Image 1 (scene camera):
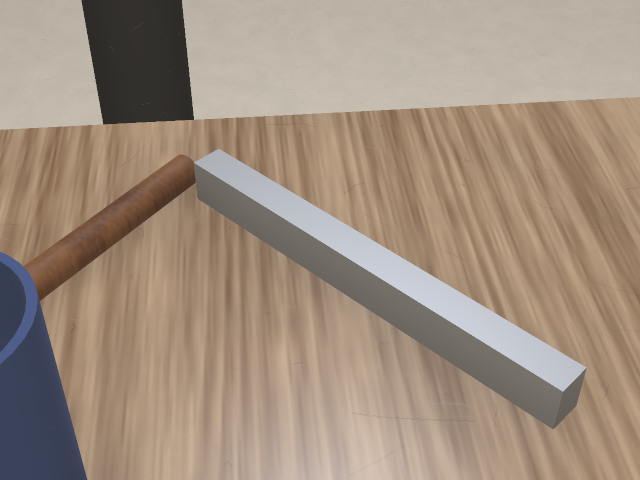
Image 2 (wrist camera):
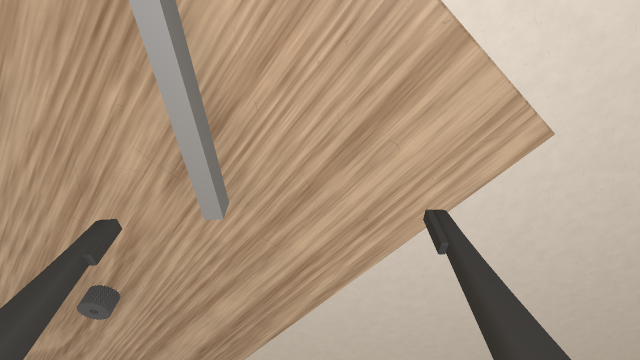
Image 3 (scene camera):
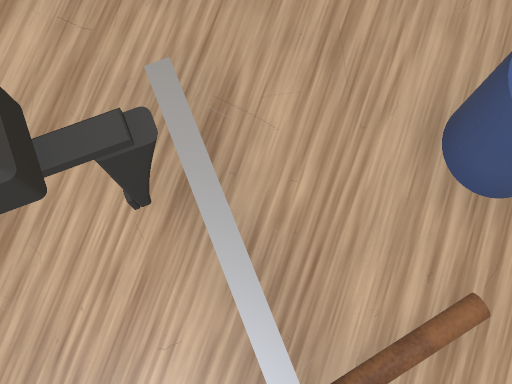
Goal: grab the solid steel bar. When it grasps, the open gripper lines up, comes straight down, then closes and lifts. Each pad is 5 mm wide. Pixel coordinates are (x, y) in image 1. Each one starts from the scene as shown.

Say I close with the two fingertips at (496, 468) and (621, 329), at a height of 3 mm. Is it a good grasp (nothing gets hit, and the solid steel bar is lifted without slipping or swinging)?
No

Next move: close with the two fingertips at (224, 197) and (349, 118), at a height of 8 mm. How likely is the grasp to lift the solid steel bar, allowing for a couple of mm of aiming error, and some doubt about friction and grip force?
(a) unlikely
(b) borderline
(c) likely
a
